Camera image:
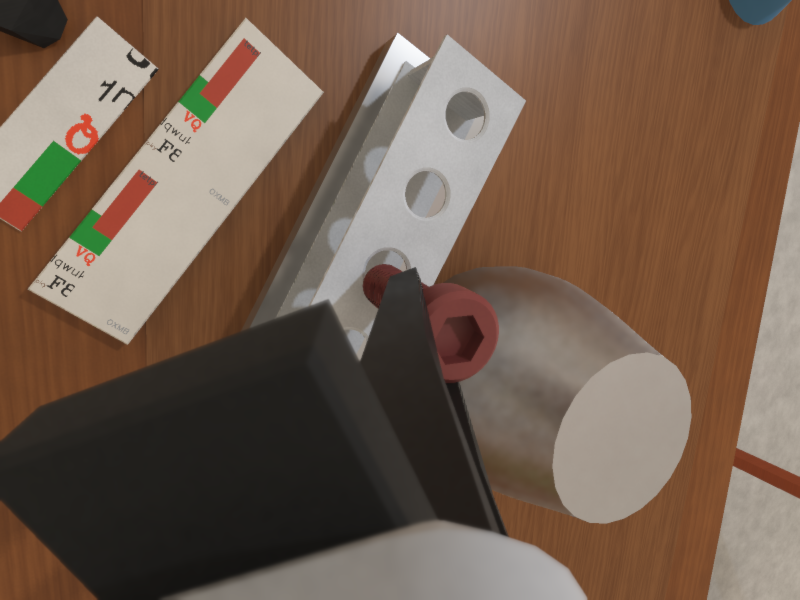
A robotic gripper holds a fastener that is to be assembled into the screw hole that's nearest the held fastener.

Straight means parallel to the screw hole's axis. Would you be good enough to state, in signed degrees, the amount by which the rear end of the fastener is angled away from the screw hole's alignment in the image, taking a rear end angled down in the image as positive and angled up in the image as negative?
+4°
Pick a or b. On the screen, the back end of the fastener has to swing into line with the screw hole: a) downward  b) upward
b
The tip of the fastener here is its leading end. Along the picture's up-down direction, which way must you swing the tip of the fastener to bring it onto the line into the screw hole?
Downward
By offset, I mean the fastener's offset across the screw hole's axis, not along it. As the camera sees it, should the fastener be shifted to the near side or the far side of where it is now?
the far side
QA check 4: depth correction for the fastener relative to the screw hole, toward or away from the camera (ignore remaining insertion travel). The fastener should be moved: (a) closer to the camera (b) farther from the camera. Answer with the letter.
b
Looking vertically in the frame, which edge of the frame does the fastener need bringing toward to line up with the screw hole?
The top edge
